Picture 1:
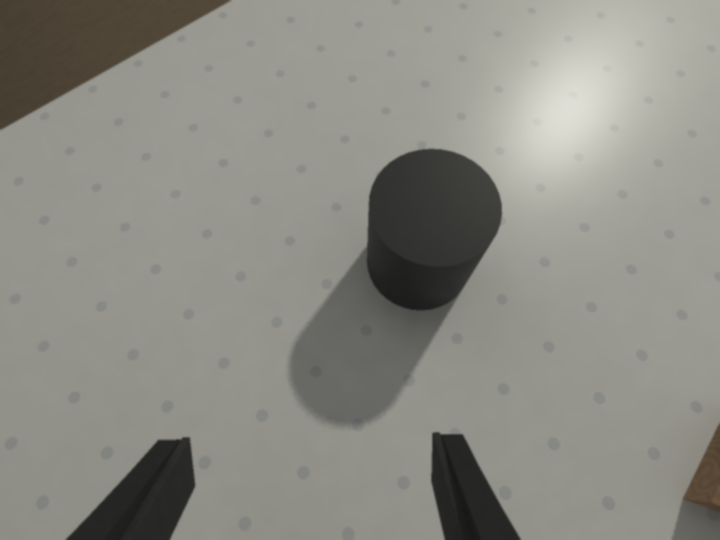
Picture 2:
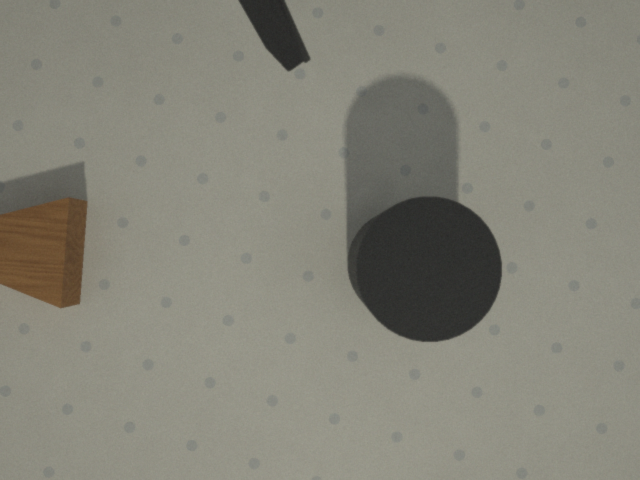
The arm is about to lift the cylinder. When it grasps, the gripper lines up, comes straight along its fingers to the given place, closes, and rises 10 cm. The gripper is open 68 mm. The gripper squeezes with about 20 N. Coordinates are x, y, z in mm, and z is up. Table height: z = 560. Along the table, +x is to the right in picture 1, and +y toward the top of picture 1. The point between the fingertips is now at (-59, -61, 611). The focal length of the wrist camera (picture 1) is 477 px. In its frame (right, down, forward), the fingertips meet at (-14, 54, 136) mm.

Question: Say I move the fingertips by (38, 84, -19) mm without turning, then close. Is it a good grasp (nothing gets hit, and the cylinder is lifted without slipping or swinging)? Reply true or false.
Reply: true

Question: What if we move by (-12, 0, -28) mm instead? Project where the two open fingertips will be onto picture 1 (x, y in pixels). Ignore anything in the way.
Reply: (184, 460) and (384, 456)

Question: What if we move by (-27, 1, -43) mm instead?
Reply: (157, 457) and (341, 453)

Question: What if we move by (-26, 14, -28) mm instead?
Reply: (150, 416) and (344, 412)

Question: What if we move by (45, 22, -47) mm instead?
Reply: (352, 399) and (524, 396)

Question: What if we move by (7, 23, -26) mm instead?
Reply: (244, 388) and (436, 385)

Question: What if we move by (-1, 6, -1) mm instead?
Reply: (192, 440) and (426, 436)
